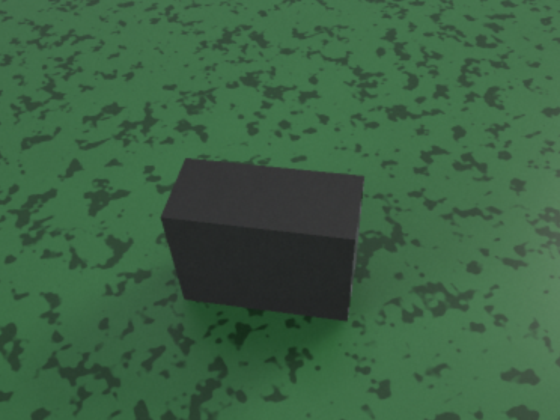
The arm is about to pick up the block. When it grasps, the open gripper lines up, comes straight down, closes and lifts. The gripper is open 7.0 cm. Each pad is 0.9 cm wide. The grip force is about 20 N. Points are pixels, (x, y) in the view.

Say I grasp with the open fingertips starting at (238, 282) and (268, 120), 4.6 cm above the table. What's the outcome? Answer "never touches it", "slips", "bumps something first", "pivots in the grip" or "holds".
never touches it
